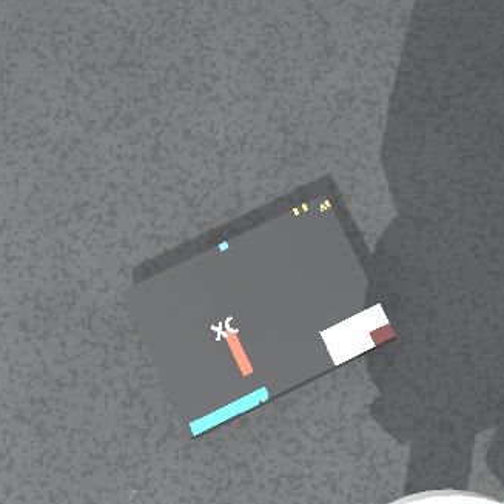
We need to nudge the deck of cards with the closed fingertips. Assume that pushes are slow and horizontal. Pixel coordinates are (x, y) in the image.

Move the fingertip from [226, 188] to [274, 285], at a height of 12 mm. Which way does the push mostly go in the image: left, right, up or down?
down

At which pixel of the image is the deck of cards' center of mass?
[260, 316]

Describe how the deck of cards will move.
It slides, and turns clockwise by about 15° (seen from above).
